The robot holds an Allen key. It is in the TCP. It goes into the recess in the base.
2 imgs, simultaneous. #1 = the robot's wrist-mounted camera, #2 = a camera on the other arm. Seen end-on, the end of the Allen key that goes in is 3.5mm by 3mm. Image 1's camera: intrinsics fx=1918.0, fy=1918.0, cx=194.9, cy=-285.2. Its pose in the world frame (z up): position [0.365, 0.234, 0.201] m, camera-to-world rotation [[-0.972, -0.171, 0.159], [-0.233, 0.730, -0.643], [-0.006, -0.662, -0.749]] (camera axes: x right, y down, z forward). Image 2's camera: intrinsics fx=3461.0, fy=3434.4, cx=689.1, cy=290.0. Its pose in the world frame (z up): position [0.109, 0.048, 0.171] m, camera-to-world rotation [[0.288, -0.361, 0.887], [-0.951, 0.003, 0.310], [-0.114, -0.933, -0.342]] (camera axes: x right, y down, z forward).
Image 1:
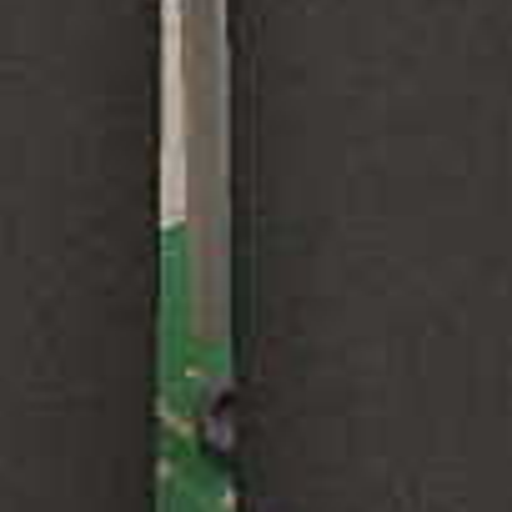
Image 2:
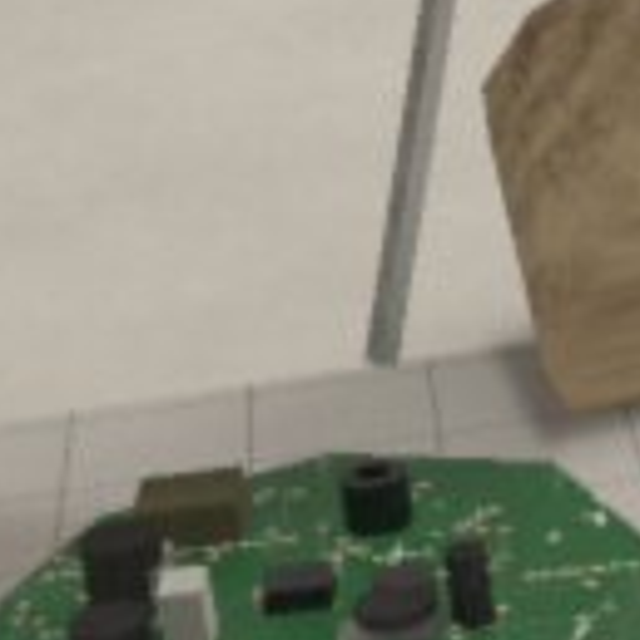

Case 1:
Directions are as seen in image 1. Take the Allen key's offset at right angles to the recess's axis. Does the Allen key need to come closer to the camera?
Yes.
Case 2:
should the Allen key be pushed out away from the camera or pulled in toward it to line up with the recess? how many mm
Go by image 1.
pulled in toward the camera, 2.1 mm
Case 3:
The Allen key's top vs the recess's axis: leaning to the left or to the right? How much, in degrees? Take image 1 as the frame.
left, 1°
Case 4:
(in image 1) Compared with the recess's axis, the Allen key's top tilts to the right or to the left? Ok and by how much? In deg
left, 1°
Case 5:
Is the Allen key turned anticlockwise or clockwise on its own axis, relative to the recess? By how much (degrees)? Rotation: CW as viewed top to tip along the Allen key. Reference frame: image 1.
Hard to tell from this view: somewhere between 10° clockwise and 18° anticlockwise. I'd look again from closer, or from another side.
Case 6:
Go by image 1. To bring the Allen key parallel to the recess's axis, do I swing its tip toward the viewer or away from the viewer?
away
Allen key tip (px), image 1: (212, 329)
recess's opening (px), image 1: (233, 409)
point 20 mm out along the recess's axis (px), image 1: (236, 301)
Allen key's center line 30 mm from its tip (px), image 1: (205, 33)
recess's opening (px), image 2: (372, 472)
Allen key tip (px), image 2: (381, 361)
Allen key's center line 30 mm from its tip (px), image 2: (429, 53)
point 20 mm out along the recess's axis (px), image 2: (339, 271)
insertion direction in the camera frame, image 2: [0.11, 0.93, 0.34]
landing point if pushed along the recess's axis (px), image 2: (397, 463)
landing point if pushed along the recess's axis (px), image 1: (212, 383)
